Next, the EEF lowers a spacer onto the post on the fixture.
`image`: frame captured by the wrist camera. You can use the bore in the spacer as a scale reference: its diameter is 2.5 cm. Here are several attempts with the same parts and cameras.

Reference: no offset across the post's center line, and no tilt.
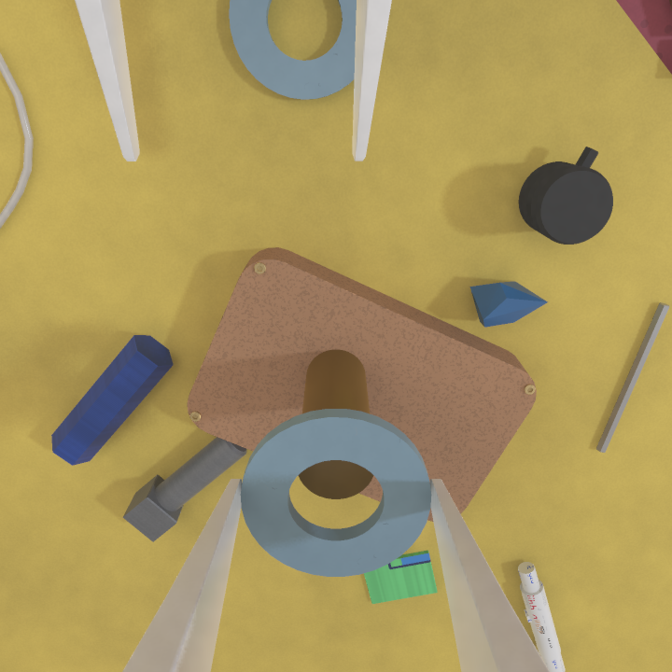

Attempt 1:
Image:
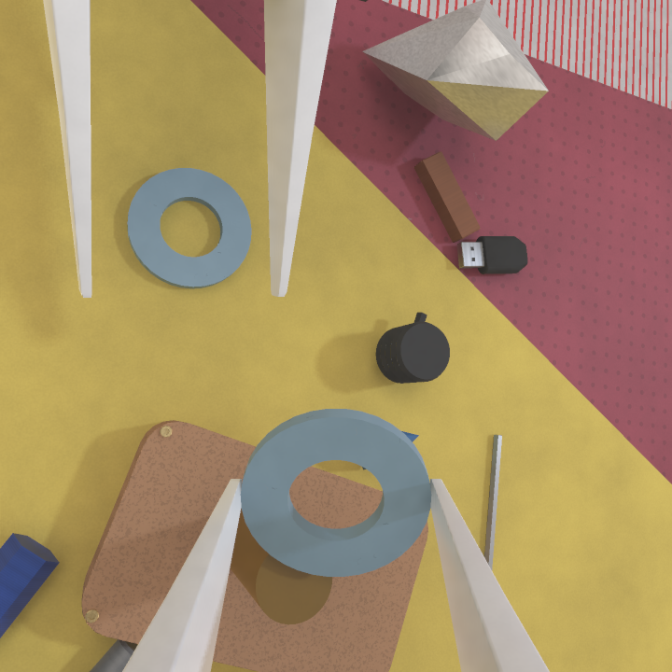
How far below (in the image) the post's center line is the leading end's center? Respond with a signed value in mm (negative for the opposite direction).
-26.7

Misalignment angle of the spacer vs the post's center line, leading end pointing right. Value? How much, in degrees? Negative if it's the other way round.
19

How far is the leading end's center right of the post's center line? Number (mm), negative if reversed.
6.7

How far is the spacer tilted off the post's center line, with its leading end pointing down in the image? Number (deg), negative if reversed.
-27

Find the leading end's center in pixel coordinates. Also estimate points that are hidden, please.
(335, 490)

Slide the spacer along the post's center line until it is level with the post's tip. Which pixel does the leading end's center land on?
(317, 483)

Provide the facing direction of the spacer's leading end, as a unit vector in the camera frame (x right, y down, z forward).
[0.00, -0.36, 0.93]

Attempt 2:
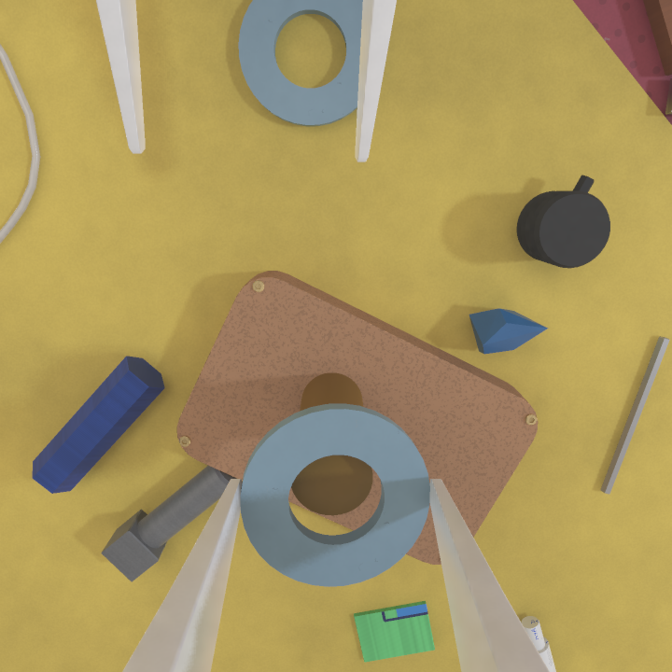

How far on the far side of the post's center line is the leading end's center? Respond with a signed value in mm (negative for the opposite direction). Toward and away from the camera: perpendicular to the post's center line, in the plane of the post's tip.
2.7

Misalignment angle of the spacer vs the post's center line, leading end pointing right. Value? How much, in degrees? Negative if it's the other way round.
-5

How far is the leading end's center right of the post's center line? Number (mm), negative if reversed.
1.0

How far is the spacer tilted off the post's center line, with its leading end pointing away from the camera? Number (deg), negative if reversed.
2

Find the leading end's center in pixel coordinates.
(335, 492)

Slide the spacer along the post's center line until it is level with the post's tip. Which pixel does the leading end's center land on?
(334, 486)

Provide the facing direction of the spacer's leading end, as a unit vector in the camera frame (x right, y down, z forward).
[-0.10, -0.19, 0.98]

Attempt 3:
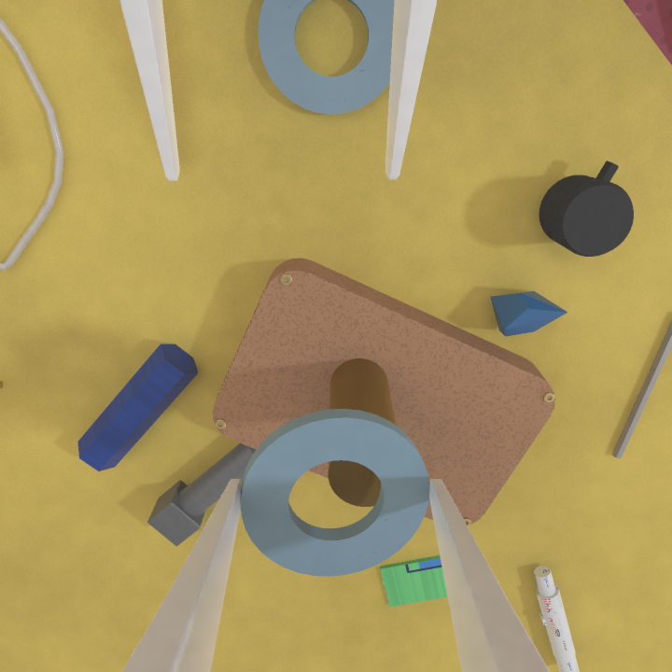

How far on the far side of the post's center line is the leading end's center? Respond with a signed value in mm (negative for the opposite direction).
-5.3

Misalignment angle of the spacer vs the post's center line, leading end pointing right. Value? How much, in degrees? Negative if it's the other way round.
-7

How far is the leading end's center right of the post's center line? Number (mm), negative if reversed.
-9.1

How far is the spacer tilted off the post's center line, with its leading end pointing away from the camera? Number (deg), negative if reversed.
-1

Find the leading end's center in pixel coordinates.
(334, 490)

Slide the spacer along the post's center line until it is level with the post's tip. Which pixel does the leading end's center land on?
(334, 460)

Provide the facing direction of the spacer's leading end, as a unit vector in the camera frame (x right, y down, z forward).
[-0.12, -0.37, 0.92]

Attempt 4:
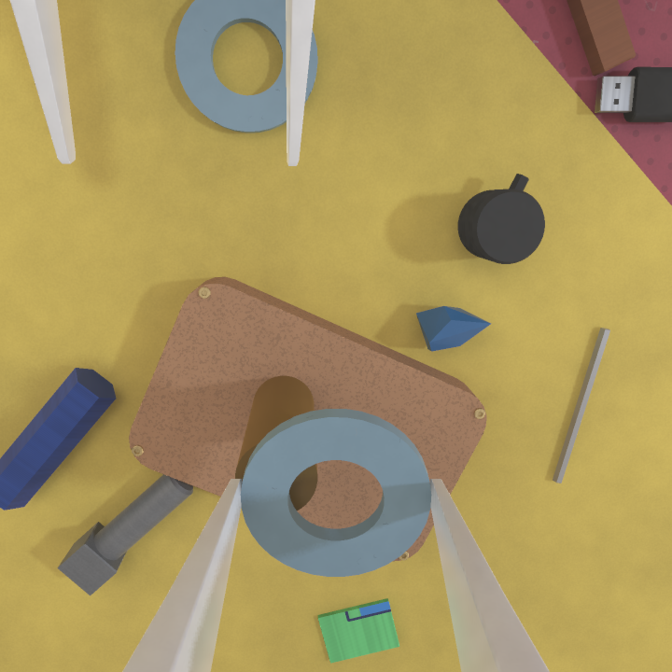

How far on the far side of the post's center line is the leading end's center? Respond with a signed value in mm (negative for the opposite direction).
1.3

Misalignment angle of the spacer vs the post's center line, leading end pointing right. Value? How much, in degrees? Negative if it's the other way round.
3

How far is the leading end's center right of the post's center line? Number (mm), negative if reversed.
16.0

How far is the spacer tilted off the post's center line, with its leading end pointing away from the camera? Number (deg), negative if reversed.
-8

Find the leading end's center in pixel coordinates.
(335, 490)

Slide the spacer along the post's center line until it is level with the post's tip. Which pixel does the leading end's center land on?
(335, 481)

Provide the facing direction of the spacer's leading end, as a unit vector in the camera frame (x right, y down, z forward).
[0.00, -0.36, 0.93]

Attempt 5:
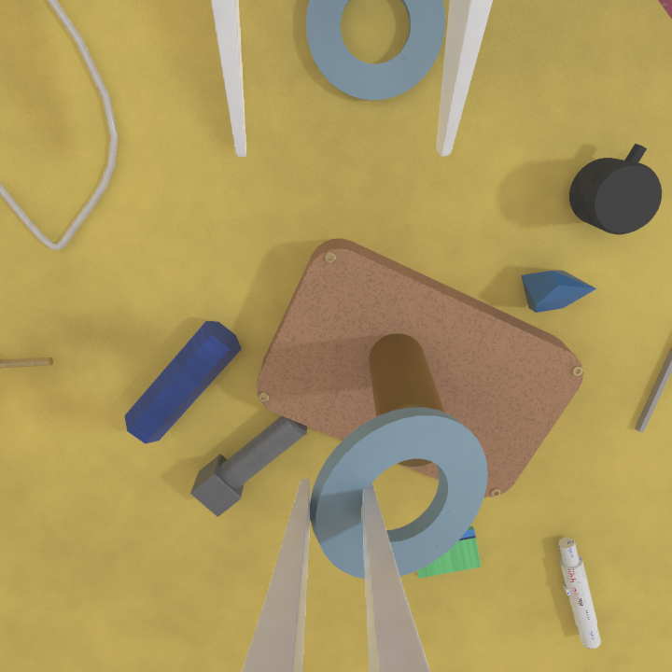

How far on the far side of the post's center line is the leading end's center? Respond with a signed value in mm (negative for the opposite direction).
-1.7

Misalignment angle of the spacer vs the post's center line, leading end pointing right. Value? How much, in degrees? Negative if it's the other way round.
-20

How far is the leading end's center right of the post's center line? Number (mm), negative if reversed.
-8.0

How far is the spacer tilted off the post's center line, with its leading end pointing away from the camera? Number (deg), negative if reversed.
-5

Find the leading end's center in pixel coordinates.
(397, 490)

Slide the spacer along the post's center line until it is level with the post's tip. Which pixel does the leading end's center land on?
(388, 435)

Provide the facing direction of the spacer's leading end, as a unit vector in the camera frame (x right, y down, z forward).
[-0.35, -0.34, 0.87]

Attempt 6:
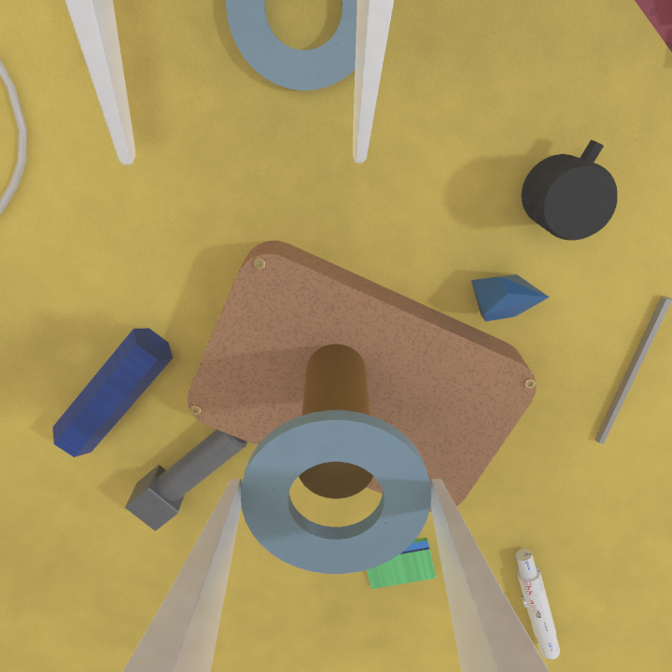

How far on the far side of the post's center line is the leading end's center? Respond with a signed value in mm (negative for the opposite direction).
-1.2

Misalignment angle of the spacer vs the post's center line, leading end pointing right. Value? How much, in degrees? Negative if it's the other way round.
0

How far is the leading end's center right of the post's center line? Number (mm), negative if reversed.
0.0

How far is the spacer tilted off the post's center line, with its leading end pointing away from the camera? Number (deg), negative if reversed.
0

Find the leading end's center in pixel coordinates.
(335, 489)

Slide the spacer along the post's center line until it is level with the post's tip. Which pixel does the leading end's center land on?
(335, 463)

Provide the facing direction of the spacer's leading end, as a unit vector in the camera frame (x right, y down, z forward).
[0.00, -0.40, 0.92]

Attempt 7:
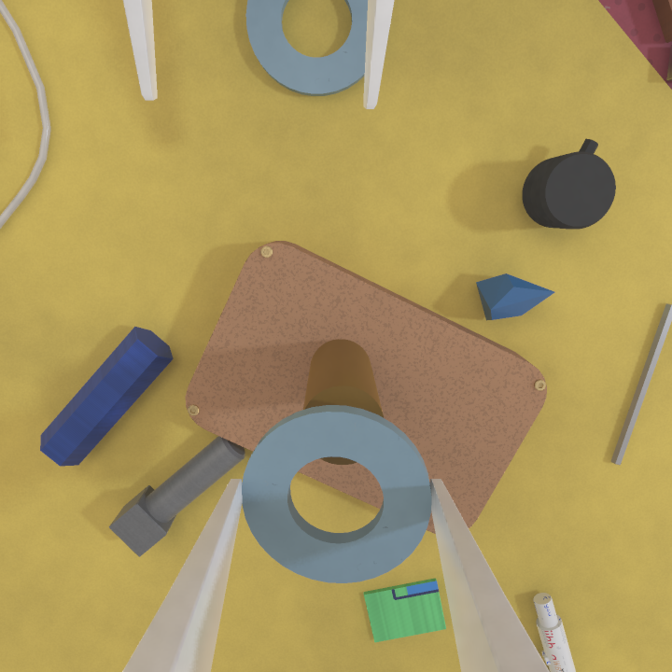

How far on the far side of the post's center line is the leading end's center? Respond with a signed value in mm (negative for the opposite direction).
16.4

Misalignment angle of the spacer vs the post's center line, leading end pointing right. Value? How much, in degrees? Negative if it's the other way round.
5

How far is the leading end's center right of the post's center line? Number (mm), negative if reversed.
-2.0

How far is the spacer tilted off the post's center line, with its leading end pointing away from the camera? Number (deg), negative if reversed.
-3

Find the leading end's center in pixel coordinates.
(336, 491)

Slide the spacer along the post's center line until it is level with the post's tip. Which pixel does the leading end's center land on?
(336, 483)

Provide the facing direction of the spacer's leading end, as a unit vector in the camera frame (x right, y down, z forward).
[0.08, -0.25, 0.96]
